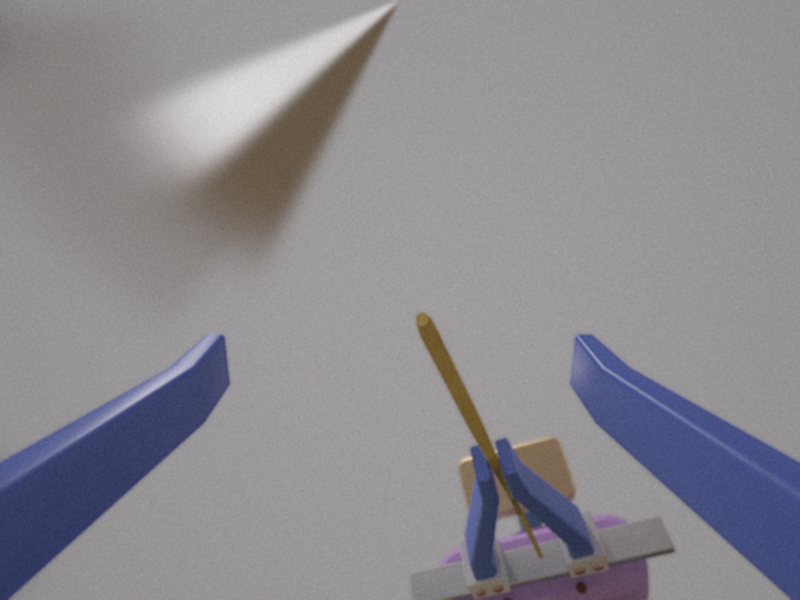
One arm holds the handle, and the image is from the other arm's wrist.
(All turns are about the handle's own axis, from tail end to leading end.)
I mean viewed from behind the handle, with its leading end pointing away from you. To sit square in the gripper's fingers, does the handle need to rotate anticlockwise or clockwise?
Anticlockwise
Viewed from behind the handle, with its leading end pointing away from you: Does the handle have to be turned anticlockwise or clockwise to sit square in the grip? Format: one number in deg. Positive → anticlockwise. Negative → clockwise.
9.4
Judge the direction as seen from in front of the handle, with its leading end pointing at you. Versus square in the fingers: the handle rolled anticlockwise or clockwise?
Anticlockwise
